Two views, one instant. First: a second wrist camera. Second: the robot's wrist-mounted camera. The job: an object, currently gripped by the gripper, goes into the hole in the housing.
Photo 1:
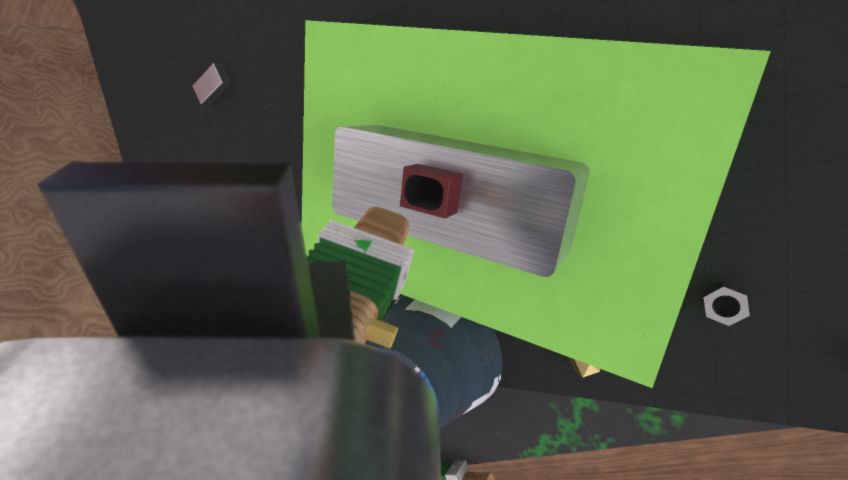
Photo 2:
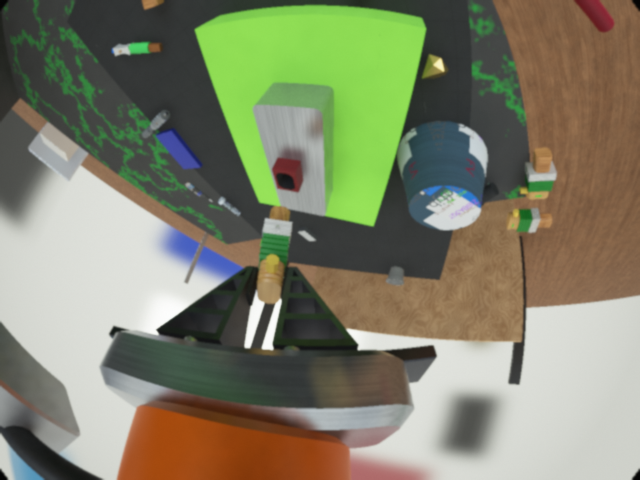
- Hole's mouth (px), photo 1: [423, 192]
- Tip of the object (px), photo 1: [387, 223]
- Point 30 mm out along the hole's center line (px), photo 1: [382, 205]
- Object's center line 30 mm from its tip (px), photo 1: [354, 272]
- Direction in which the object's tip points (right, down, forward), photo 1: [0.27, -0.54, 0.80]
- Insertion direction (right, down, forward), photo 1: [0.49, -0.25, 0.83]
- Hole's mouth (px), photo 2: [285, 181]
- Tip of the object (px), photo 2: [280, 215]
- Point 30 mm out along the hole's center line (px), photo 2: [270, 216]
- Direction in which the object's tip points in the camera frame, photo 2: [0.00, -0.76, 0.64]
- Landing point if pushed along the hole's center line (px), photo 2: [293, 181]
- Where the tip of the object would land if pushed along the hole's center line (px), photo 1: [425, 208]
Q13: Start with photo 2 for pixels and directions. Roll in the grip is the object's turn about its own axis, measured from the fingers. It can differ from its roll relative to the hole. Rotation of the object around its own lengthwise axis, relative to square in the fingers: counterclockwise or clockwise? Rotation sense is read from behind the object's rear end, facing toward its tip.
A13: Clockwise
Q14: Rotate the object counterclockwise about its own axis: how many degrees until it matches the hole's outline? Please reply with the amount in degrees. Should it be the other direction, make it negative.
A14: 12
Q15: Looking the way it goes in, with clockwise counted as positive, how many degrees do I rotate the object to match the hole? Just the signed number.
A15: -12
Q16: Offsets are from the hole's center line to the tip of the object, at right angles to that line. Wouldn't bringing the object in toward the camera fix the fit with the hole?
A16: No
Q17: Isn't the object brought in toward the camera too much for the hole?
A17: Yes
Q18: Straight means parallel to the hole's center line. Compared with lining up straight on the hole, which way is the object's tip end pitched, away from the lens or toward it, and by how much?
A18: Away from the lens, 20°
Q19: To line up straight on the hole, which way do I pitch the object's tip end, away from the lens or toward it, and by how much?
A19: Toward the lens, 20°
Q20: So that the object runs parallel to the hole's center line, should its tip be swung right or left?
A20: Right
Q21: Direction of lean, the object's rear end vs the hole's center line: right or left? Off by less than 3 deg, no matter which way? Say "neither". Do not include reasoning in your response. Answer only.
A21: Right
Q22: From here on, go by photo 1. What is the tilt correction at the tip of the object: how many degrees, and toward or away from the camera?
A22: 6° toward the camera
